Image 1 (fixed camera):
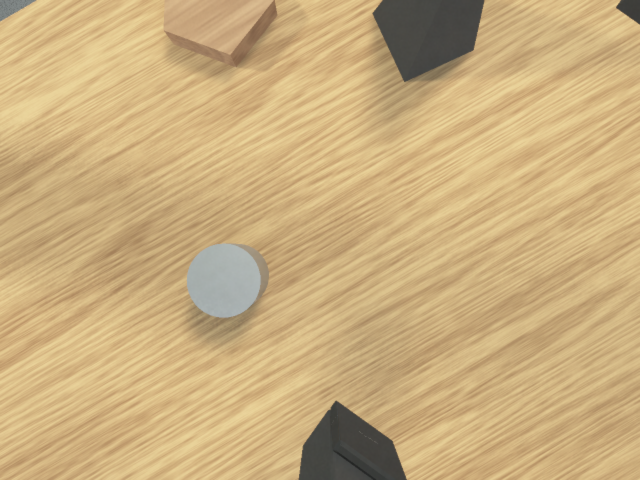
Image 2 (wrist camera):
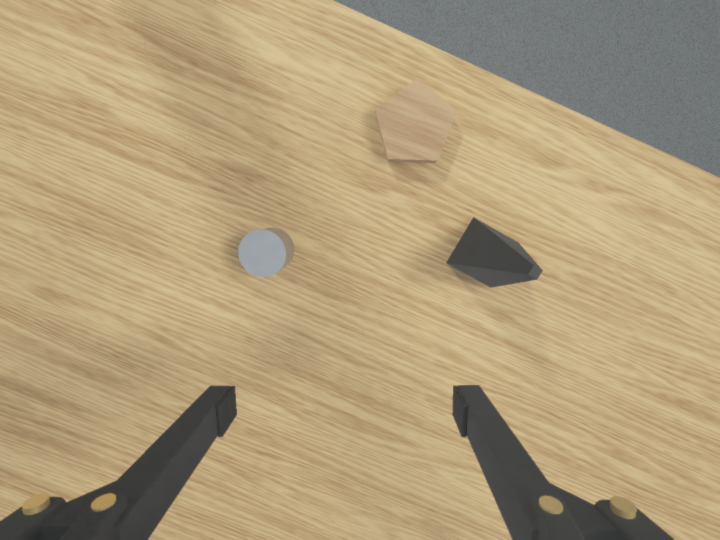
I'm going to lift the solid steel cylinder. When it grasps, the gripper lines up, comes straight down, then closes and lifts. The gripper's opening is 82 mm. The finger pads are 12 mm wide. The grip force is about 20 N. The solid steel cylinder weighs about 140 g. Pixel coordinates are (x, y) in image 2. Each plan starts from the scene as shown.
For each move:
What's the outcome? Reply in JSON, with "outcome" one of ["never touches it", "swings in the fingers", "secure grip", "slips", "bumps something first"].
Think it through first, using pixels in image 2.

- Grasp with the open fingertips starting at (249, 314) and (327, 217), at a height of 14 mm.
Way in: clear.
The fingers overlap it by 13 mm from their tips.
They meet a corner or a slope.
That's too steep for friction to hold.
Answer: {"outcome": "slips"}

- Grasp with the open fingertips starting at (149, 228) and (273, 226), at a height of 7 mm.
Way in: a finger hits the solid steel cylinder at (267, 237).
Answer: {"outcome": "bumps something first"}

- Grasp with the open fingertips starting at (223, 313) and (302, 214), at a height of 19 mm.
Way in: clear.
The fingers overlap it by 8 mm from their tips.
Width at the pads: 28 mm
Once gripped, the pads press on it head-on.
Weight: about 140 g
Center of mass: (267, 251), 3 mm horizontally from the middle of where it's gripped
The pads can hold that.
Answer: {"outcome": "secure grip"}

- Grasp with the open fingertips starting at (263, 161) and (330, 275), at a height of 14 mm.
Way in: clear.
Between the pads: nothing. They close 7 mm to the side of it.
Answer: {"outcome": "never touches it"}

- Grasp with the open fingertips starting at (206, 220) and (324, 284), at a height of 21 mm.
Way in: clear.
The fingers overlap it by 6 mm from their tips.
Width at the pads: 28 mm
Once gripped, the pads press on it head-on.
Weight: about 140 g
Center of mass: (267, 251), 1 mm horizontally from the middle of where it's gripped
The pads can hold that.
Answer: {"outcome": "secure grip"}

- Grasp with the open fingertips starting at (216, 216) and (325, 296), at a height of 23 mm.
Way in: clear.
The fingers overlap it by 4 mm from their tips.
Width at the pads: 28 mm
Once gripped, the pads press on it head-on.
Weight: about 140 g
Center of mass: (267, 251), 1 mm horizontally from the middle of where it's gripped
The pads can hold that.
Answer: {"outcome": "secure grip"}

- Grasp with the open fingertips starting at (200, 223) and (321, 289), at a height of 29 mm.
Way in: clear.
Between the pads: nothing. They close 2 mm short of it.
Answer: {"outcome": "never touches it"}
